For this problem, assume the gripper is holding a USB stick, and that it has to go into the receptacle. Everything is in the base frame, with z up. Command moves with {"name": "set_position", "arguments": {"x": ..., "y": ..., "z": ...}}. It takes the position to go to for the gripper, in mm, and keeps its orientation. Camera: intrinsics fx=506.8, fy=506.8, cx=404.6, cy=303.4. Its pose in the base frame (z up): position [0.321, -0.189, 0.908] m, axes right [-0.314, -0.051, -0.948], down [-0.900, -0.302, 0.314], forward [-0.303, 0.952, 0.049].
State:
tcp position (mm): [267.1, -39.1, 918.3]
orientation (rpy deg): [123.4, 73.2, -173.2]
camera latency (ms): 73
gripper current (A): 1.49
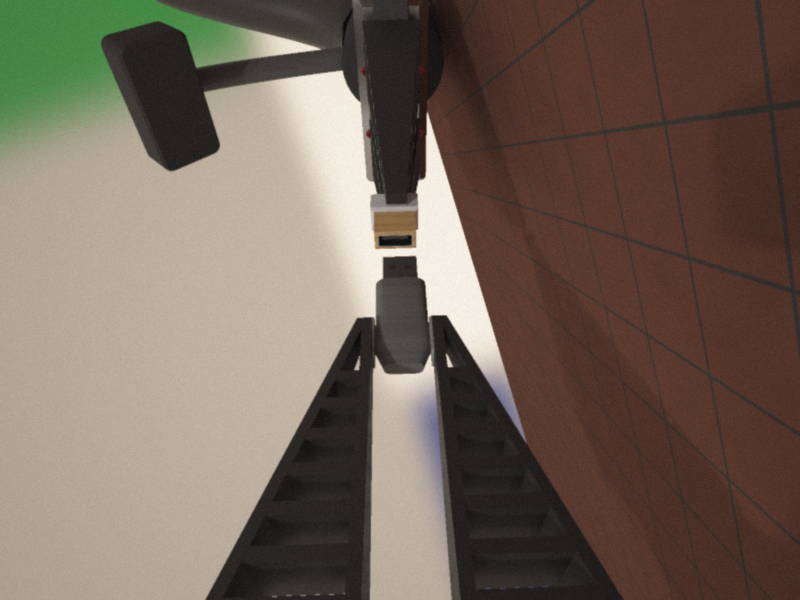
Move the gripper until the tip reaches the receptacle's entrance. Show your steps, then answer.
Now at [267.1, -39.1, 918.3]
Move by [5.4, 9.0, -0.5]
x: 267.1 + 5.4 = 272.5
y: -39.1 + 9.0 = -30.1
z: 918.3 - 0.5 = 917.8
So: {"name": "set_position", "arguments": {"x": 272.5, "y": -30.1, "z": 917.8}}
